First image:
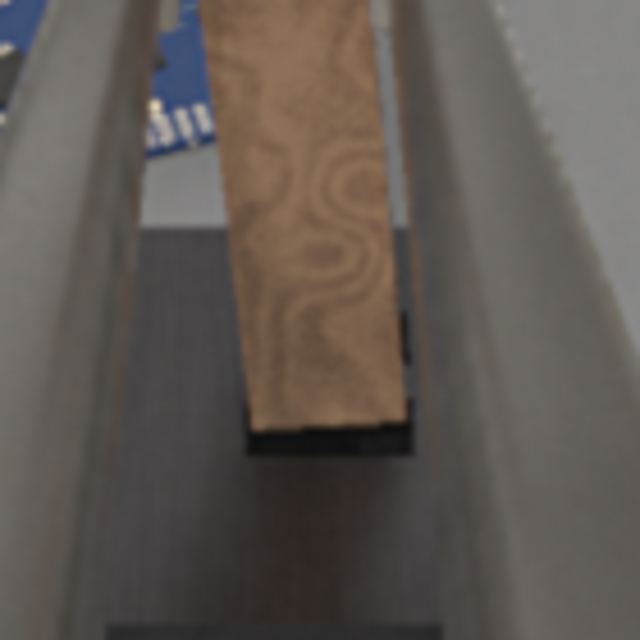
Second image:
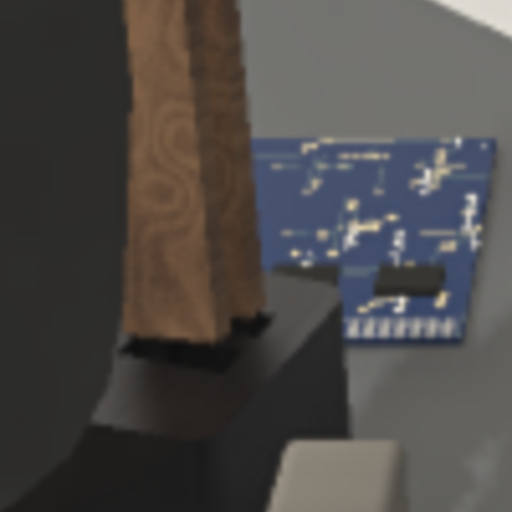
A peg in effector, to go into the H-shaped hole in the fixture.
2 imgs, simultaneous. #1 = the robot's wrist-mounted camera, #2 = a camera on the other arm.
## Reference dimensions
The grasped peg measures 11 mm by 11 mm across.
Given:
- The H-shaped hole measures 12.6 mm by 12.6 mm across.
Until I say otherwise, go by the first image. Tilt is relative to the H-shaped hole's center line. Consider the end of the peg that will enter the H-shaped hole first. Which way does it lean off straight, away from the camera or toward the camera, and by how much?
Toward the camera, 9°

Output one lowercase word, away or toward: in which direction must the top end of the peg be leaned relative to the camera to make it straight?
toward

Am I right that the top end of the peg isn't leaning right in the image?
Yes

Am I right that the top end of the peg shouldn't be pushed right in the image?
No
